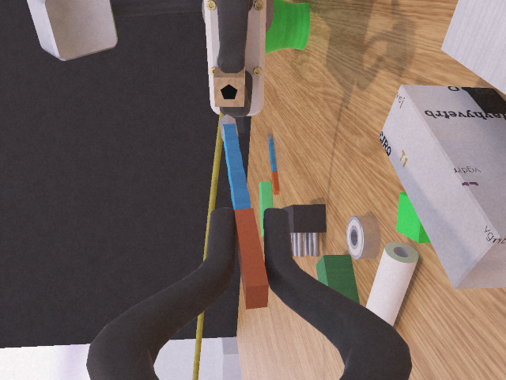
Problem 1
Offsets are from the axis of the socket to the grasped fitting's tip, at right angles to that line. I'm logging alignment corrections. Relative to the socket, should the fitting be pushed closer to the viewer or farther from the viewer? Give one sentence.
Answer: It should be pushed closer to the viewer.

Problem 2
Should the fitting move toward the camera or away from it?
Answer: toward

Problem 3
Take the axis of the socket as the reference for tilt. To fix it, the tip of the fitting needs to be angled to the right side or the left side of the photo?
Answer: It needs to be angled to the right side.

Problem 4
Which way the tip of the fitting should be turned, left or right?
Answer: It should be turned to the right.

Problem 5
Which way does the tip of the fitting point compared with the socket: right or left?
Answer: Left
